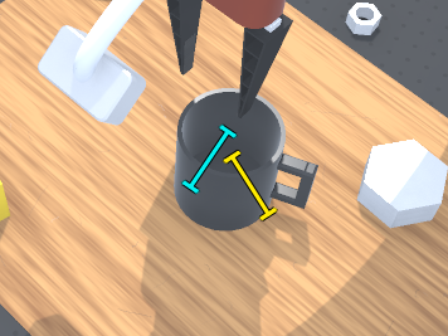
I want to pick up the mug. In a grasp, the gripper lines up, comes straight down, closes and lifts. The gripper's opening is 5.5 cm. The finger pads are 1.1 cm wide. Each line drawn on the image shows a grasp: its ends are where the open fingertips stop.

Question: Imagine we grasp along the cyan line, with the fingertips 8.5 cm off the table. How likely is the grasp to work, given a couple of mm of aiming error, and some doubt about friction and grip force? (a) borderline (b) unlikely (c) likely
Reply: b
